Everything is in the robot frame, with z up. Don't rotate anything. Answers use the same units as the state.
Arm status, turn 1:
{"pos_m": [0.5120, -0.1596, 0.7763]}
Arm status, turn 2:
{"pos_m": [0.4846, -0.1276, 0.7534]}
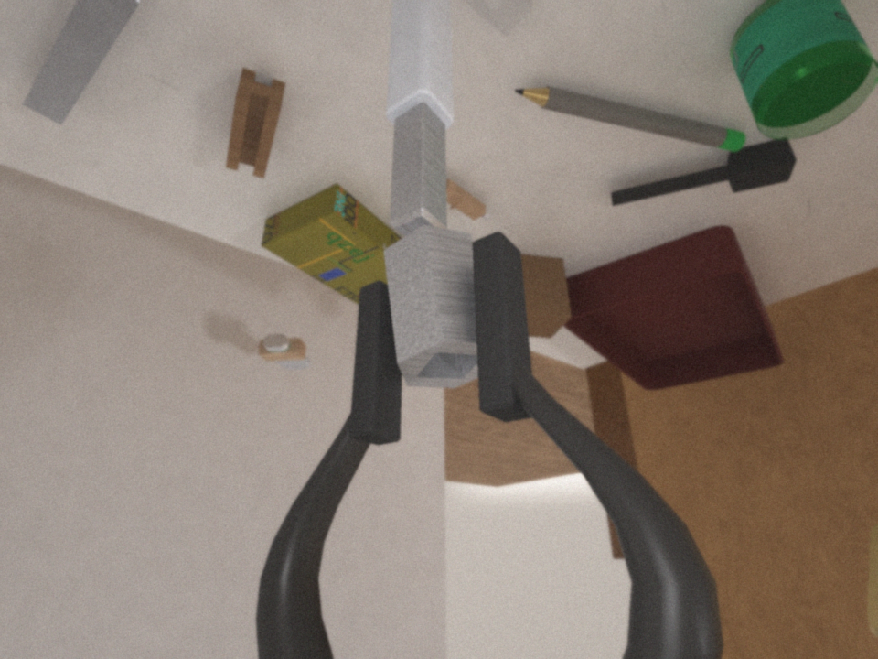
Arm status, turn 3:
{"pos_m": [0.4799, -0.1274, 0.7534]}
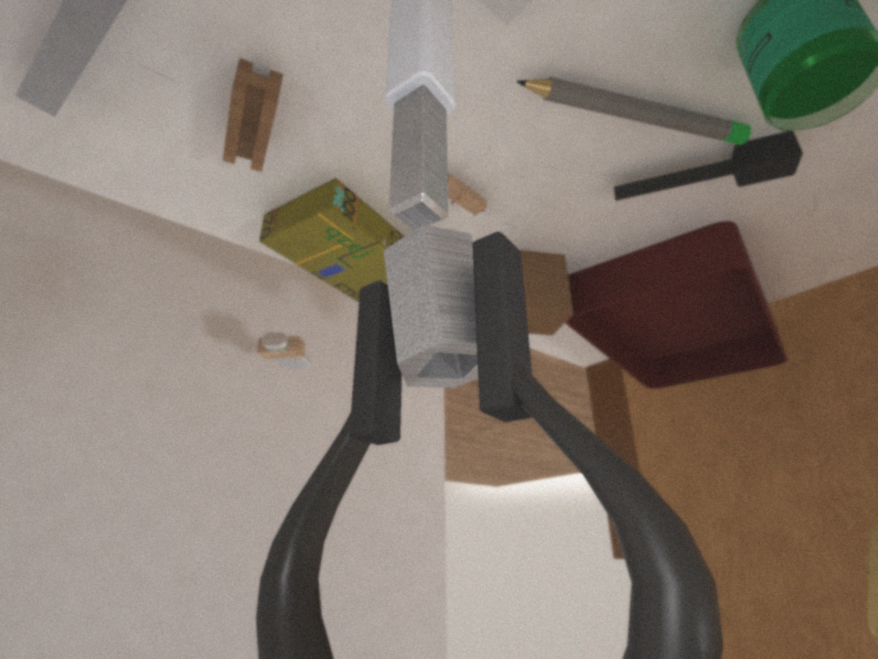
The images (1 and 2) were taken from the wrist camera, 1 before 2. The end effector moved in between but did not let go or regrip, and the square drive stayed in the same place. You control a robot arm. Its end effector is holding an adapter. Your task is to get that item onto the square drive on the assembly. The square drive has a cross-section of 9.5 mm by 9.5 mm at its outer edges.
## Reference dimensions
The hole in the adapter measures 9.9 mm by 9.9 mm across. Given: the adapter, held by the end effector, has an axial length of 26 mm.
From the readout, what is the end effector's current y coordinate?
-0.1274 m

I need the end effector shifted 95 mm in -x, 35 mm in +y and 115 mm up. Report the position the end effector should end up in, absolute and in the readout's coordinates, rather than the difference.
[0.3849, -0.0924, 0.8684]
